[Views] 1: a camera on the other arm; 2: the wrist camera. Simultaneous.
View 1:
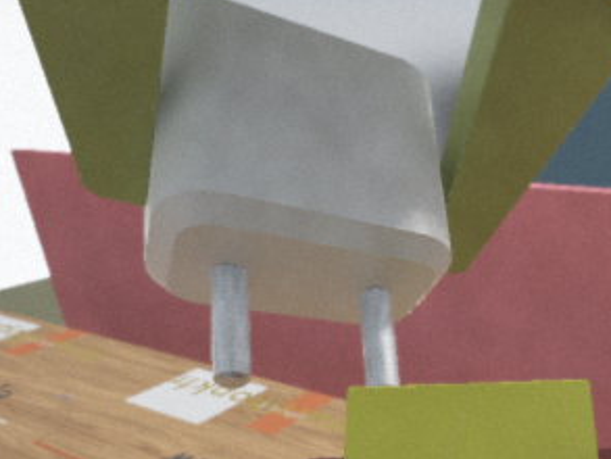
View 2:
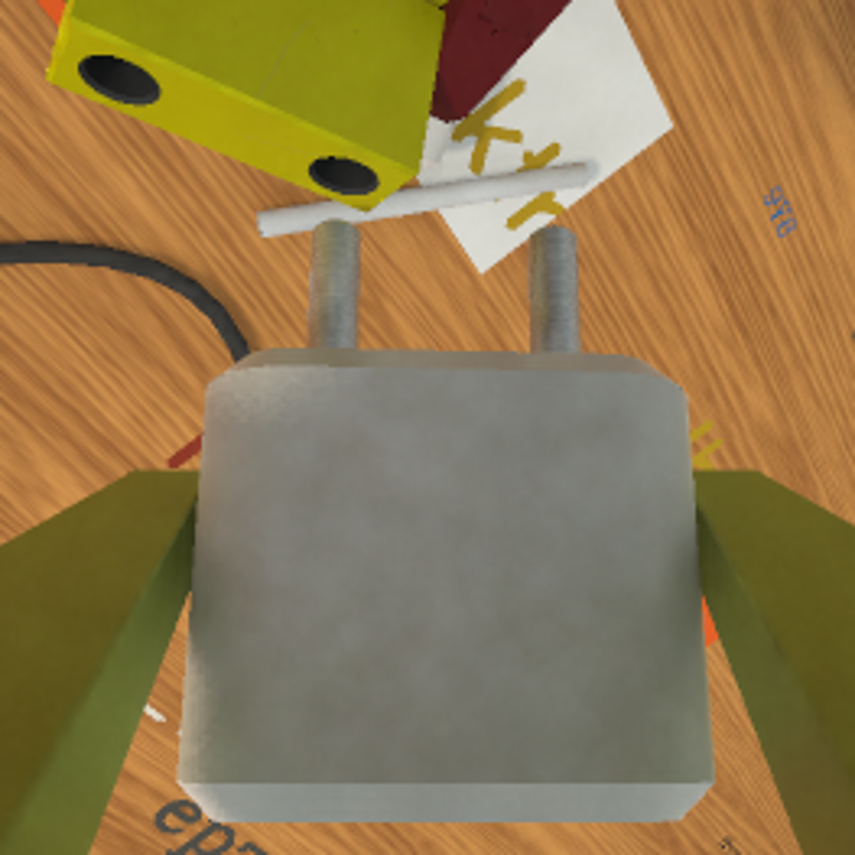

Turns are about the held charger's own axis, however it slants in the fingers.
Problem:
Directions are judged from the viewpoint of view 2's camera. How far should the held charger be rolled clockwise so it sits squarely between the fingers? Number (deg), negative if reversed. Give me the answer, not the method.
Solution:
-2.9
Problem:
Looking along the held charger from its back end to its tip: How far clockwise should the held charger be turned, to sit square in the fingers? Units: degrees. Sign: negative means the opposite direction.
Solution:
-2.9
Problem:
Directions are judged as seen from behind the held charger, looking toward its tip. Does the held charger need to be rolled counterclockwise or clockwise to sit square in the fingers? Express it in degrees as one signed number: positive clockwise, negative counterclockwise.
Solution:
-2.9
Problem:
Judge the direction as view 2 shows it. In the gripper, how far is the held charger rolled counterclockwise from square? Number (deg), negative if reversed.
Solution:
-2.9
